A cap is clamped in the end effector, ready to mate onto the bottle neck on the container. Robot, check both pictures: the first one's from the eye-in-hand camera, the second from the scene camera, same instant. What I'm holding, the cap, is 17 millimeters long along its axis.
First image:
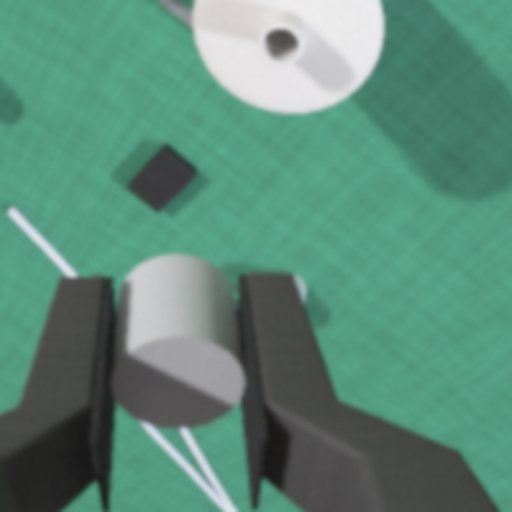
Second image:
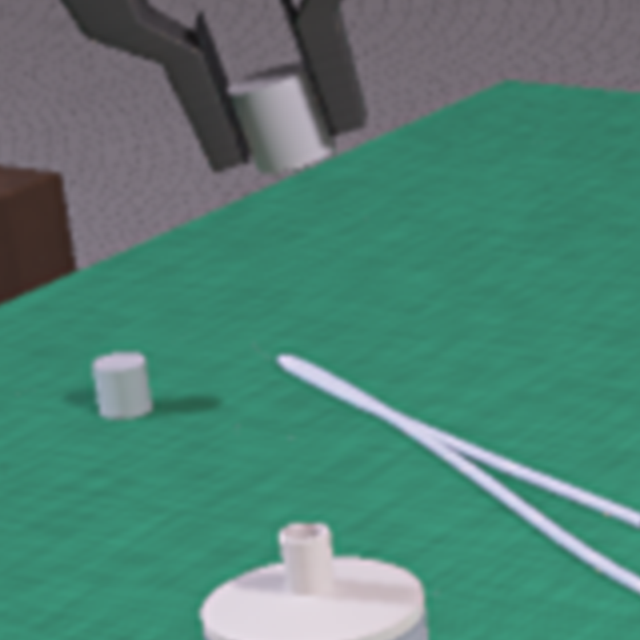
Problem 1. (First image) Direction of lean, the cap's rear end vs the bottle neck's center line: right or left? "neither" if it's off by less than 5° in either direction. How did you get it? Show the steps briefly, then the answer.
Leading end at (176, 301)
10 mm back along its center line: (177, 348)
If it were straight, that would be at (159, 347)
The difference has a component of 17.2 px right
At about 7.53 px/mm, that's 17.2 / 7.53 = 2.3 mm
Its rear end leans asin(2.3 / 10) = 13° that way, so its leading end points left
Answer: right

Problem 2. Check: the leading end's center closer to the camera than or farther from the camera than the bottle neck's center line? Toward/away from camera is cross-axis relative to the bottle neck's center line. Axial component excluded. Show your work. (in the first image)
The first image: leading end at (176, 301), bottle neck at (281, 45)
The second image: leading end at (297, 158), bottle neck at (304, 532)
Let g be the gap along the axis, d the offset away from the first image's camera, and s the offset to the right in the first image
s ≈ -2.3 mm
In the first image it looks 38.6 mm out along the axis: 0.31 g + 0.95 d + 0.02 s = 38.6
In the second image it looks 74.4 mm out along the axis: 0.93 g + 0.35 d + 0.13 s = 74.4
Solving: g = 74.1 mm, d = 16.5 mm
Answer: farther

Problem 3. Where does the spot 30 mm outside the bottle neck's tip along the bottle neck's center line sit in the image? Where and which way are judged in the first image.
(265, 92)

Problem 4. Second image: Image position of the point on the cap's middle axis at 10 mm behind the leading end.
(280, 111)

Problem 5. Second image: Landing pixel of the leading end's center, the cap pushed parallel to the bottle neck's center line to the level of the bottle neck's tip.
(338, 501)

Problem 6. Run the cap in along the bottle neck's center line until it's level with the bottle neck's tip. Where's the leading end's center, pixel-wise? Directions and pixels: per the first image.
(248, 105)
